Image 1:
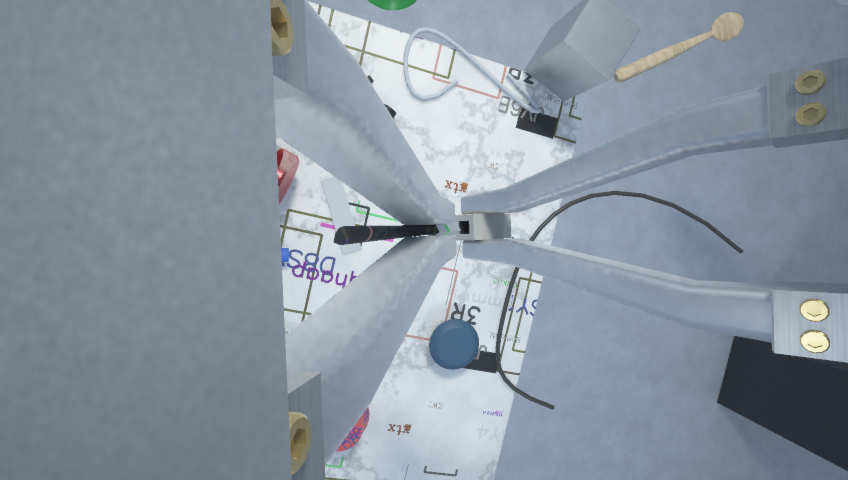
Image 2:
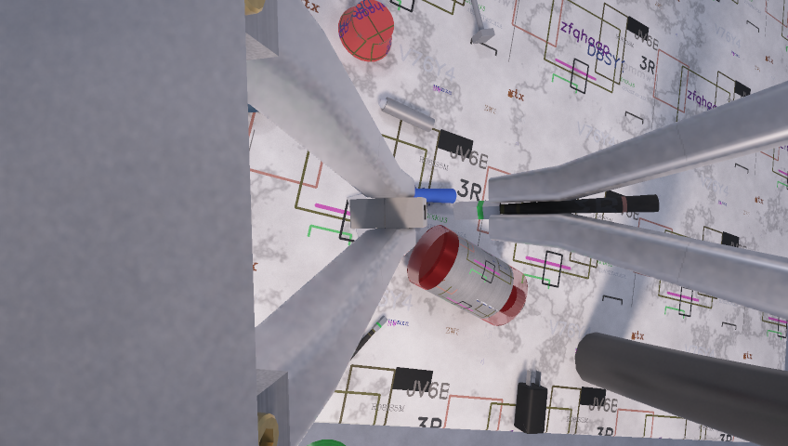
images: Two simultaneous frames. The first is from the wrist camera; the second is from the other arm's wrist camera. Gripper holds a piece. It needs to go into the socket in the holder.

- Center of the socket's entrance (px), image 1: (464, 227)
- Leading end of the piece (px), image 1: (453, 228)
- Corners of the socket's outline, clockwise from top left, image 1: (458, 221), (469, 220), (469, 233), (459, 234)
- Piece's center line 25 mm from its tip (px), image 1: (417, 230)
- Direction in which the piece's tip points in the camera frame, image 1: [0.56, -0.06, 0.82]
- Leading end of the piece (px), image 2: (454, 211)
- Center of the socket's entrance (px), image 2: (425, 212)
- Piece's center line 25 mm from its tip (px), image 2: (527, 208)
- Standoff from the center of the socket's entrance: 11.4 mm
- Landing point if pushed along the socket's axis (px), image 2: (423, 211)
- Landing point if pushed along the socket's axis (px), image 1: (471, 227)
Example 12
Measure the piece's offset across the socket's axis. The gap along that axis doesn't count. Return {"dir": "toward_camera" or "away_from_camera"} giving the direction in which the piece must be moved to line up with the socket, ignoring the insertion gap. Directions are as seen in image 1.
{"dir": "away_from_camera"}
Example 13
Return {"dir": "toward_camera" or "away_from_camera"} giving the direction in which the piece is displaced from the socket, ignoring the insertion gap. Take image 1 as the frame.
{"dir": "toward_camera"}
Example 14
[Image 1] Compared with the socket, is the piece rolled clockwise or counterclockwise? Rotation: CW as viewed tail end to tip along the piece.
Counterclockwise
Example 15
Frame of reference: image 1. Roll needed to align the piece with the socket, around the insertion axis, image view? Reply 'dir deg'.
cw 27
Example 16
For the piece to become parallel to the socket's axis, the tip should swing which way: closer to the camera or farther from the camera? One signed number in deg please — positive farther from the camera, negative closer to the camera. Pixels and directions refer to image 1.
-10
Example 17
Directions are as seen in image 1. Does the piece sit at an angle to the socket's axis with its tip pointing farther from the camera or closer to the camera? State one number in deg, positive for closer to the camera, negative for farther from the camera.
-10
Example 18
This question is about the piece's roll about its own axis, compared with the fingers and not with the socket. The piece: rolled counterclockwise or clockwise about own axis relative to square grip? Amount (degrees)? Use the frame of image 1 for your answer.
27 deg counterclockwise
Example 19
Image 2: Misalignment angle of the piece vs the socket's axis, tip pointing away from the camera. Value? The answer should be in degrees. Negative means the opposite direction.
10
